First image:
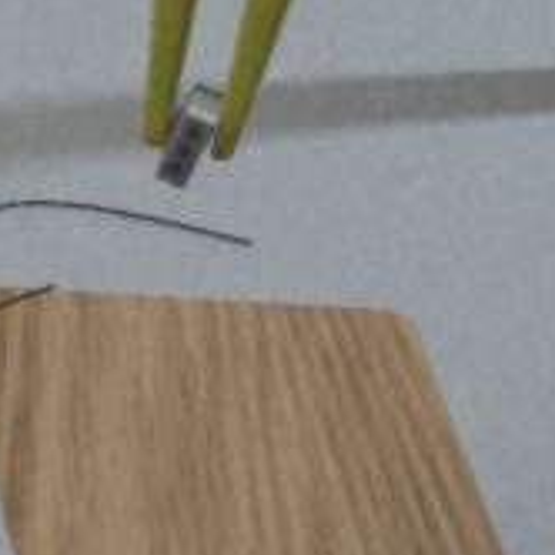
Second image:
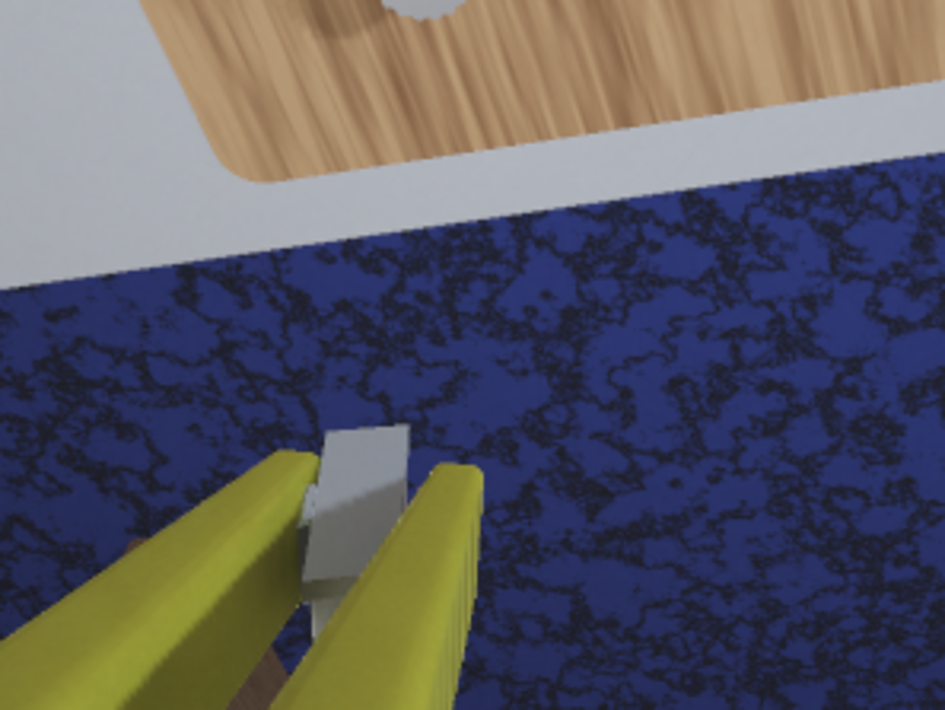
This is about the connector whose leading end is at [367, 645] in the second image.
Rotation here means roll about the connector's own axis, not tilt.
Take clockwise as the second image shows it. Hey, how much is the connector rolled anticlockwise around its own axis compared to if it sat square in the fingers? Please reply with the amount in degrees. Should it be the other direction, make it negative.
14
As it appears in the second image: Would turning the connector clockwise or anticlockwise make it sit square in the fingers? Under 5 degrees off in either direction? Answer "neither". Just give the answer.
clockwise
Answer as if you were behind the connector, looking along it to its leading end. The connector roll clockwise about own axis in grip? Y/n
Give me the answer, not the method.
no
